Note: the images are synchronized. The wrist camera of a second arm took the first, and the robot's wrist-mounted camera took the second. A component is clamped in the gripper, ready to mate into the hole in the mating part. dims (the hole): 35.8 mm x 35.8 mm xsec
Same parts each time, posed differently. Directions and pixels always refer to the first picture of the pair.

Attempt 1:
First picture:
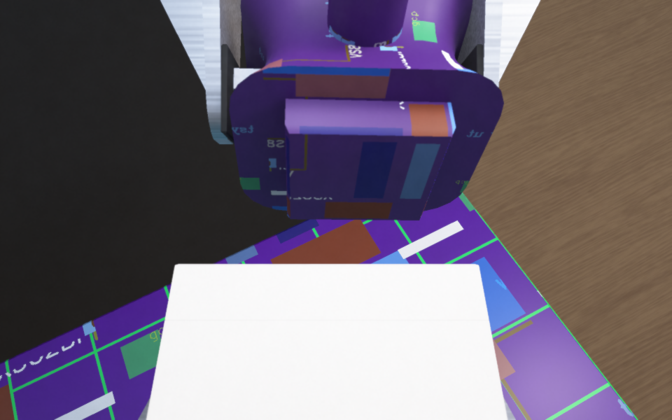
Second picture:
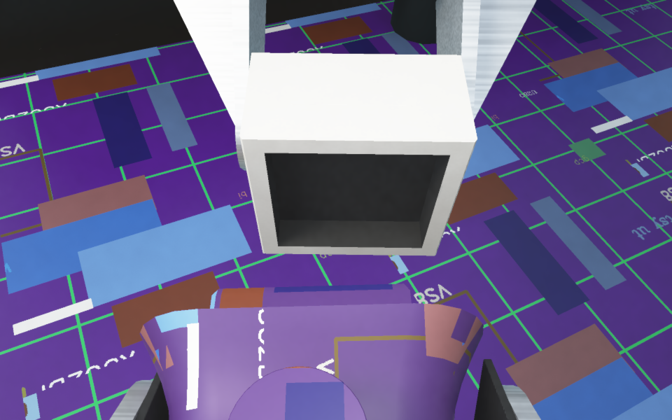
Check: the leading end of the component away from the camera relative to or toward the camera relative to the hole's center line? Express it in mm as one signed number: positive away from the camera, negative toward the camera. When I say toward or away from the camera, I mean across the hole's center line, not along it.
-3
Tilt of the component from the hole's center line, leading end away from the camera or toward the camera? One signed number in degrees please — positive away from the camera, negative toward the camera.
2
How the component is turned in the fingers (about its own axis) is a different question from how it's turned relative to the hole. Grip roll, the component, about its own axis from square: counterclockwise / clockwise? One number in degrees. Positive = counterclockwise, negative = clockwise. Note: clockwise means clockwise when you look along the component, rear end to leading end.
3
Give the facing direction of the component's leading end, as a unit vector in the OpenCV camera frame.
[0.02, 0.85, -0.53]
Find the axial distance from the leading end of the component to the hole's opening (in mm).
29 mm

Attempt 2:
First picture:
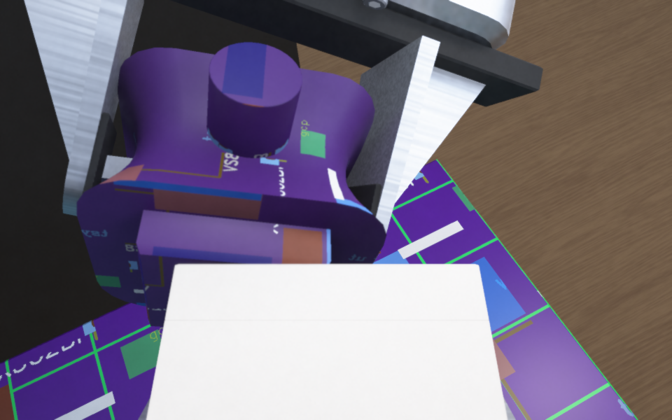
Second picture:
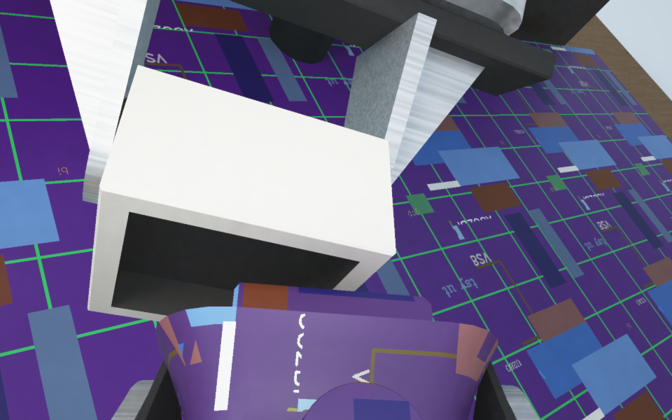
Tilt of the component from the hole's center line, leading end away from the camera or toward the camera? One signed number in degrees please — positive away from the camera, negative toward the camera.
0
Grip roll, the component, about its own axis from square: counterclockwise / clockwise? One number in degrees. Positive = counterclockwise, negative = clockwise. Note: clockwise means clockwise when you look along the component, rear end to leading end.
-10
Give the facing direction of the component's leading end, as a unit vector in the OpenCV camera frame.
[0.01, 0.82, -0.57]
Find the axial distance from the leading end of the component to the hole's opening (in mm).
4 mm

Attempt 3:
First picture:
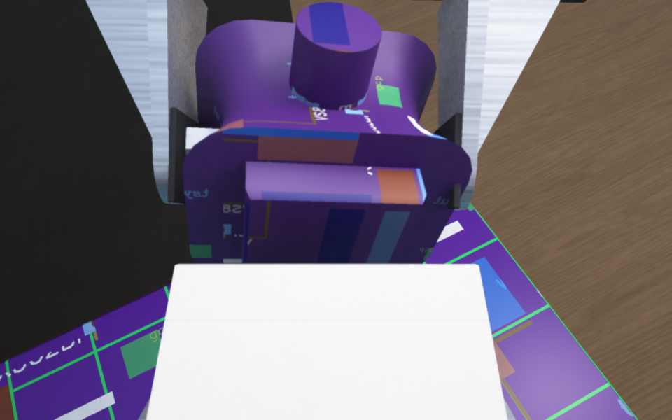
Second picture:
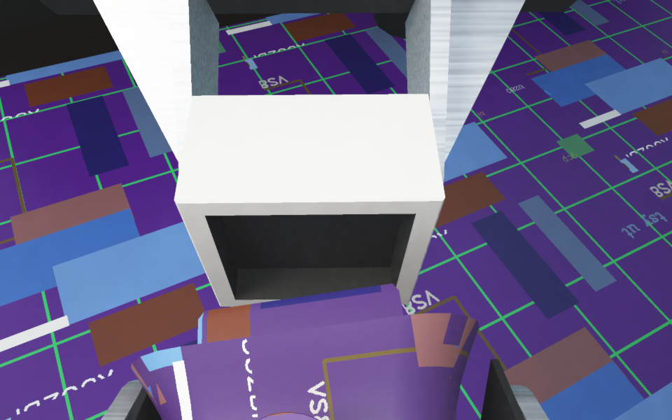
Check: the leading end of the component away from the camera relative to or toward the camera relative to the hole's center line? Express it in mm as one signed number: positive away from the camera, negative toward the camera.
-2
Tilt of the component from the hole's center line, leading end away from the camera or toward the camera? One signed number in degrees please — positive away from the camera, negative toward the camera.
-4
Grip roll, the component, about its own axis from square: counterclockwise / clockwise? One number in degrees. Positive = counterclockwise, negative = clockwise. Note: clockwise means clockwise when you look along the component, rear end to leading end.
8
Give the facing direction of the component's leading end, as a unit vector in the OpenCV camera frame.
[0.09, 0.78, -0.62]
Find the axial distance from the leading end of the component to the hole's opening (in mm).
13 mm

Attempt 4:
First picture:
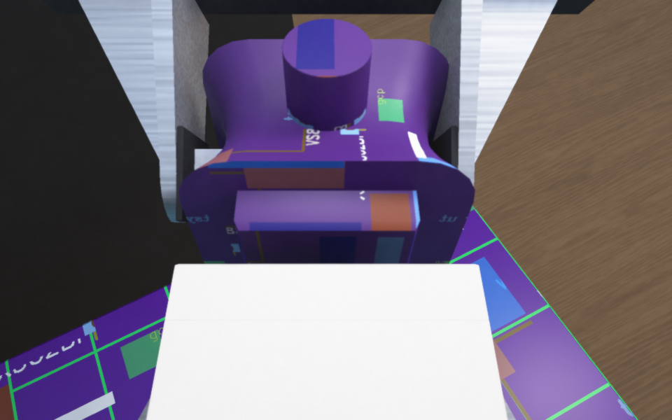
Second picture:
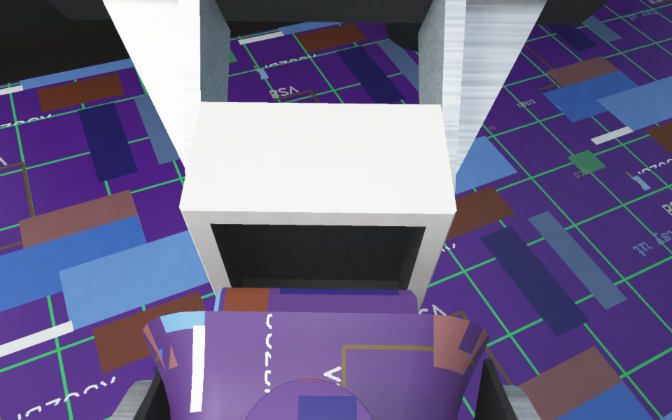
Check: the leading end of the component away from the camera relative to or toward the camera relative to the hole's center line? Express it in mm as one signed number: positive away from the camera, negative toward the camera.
0
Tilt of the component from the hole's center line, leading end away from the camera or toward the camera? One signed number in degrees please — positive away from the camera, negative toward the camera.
0
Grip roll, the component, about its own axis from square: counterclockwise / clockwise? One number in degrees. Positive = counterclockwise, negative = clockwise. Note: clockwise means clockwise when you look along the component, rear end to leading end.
0
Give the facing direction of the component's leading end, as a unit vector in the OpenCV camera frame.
[0.00, 0.82, -0.57]
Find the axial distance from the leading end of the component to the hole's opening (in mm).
10 mm
